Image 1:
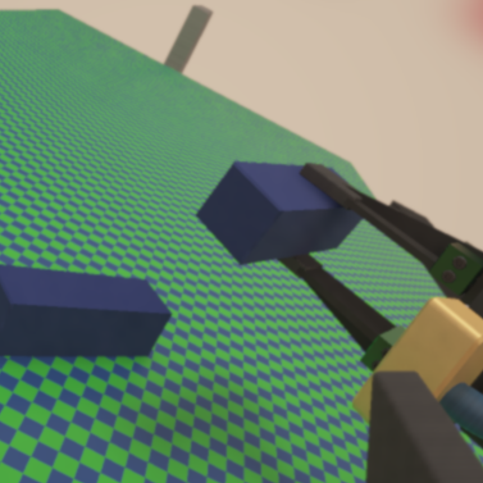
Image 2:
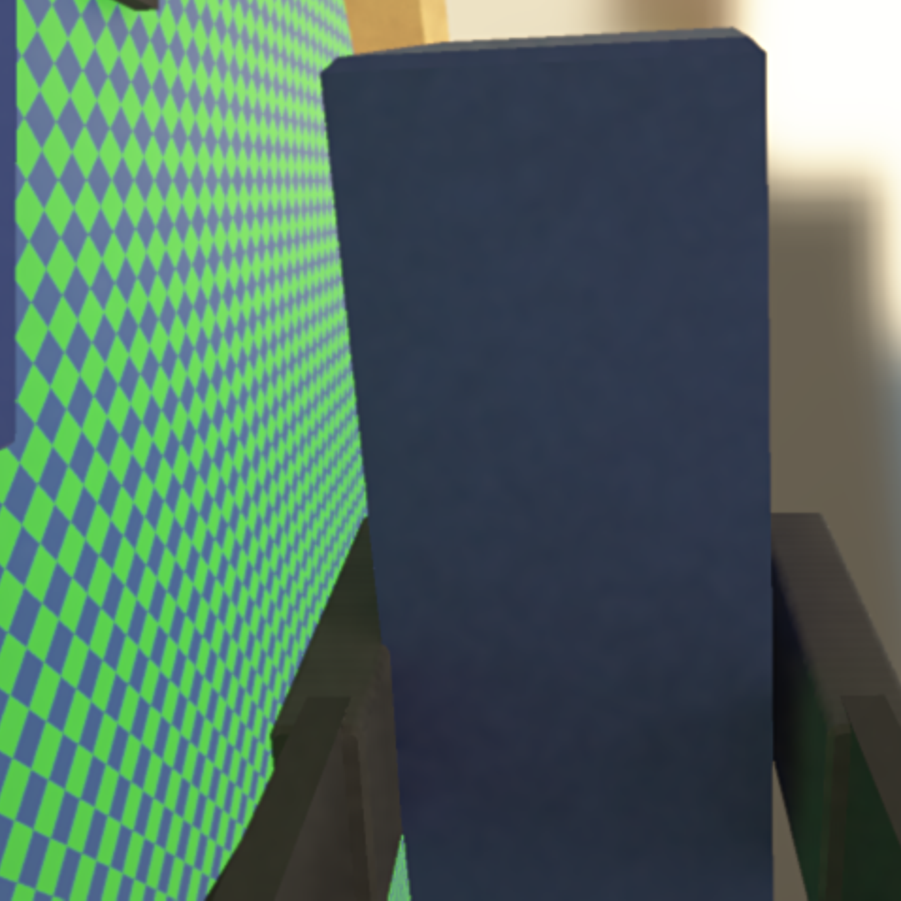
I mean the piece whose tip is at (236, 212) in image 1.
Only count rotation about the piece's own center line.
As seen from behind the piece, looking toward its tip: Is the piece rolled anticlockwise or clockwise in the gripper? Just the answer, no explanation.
Anticlockwise

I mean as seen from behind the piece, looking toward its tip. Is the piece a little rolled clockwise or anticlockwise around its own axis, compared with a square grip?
Anticlockwise

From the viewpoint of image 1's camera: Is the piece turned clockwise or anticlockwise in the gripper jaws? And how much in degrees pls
Clockwise, 6.4°

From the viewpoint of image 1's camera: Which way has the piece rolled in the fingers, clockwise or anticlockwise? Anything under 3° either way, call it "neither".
Clockwise
